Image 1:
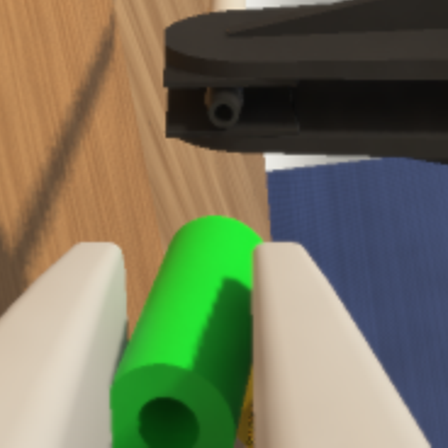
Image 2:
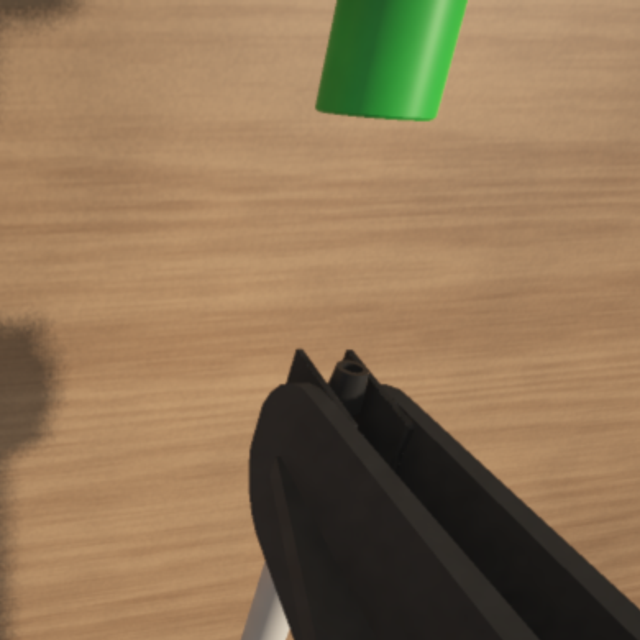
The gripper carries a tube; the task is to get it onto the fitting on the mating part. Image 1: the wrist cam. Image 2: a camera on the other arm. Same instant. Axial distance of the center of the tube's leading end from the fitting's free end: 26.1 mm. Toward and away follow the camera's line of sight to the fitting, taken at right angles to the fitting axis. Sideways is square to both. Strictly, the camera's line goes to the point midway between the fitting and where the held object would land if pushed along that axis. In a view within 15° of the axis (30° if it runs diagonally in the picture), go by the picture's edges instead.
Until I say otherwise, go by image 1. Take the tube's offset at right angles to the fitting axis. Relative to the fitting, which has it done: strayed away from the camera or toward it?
away
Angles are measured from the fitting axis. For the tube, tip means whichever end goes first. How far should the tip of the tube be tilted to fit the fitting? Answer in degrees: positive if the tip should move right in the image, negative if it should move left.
-7°
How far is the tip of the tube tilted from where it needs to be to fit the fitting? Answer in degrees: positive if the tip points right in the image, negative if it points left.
+7°
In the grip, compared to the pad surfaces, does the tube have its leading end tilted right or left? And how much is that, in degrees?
7 degrees right
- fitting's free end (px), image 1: (223, 113)
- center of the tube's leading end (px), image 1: (219, 264)
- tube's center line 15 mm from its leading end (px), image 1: (194, 343)
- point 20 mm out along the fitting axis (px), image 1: (221, 182)
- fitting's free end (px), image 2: (352, 367)
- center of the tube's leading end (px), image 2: (373, 115)
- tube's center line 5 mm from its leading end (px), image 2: (387, 54)
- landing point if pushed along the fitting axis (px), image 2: (301, 365)
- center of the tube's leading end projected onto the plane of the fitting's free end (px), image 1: (223, 160)
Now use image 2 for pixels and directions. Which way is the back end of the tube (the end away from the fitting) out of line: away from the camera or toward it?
Away from the camera
